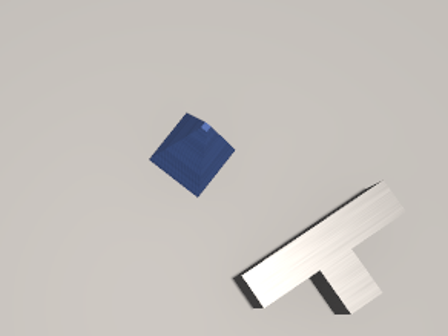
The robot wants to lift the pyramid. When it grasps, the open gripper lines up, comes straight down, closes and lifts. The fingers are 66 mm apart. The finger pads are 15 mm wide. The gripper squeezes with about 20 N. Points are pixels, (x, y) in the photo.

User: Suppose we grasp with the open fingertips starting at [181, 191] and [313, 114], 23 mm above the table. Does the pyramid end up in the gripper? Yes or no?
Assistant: No
